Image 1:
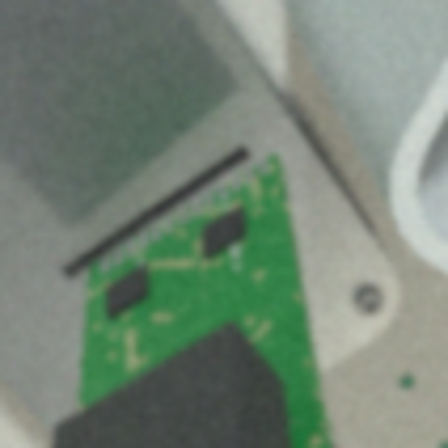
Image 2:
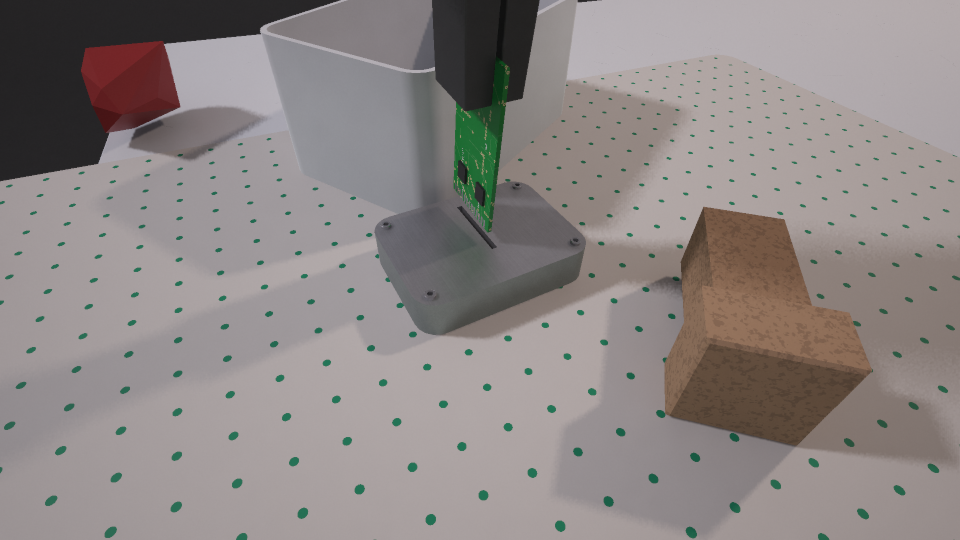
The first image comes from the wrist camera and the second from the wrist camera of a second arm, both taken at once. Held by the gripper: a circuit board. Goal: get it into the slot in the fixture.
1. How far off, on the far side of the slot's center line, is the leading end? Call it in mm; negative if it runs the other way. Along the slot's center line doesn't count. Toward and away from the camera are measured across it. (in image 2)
+3
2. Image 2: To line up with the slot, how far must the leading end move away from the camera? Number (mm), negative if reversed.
-3
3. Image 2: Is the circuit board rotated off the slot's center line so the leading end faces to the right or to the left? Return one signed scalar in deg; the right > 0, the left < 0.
-3
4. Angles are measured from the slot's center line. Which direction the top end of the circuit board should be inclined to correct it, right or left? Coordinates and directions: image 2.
It should be inclined to the left.
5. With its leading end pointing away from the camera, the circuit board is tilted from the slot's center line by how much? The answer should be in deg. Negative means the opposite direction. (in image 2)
+4
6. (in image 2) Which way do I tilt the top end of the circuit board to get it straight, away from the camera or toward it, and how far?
Away from the camera, 4 degrees
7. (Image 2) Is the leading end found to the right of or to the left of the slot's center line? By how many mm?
left, 2 mm
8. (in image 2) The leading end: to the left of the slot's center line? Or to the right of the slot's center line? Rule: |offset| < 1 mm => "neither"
left
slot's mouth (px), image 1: [155, 213]
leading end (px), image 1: [183, 214]
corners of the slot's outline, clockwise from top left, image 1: [60, 269], [243, 144], [253, 157], [70, 281]
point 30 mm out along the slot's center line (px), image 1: [173, 322]
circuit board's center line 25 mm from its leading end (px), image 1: [186, 318]
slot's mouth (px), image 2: [476, 226]
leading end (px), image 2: [471, 209]
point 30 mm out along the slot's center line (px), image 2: [476, 158]
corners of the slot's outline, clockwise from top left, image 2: [456, 207], [461, 205], [497, 247], [492, 249]
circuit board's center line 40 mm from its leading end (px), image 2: [478, 116]
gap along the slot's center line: 6 mm
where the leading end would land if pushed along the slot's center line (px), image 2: [471, 220]
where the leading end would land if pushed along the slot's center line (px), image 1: [179, 196]
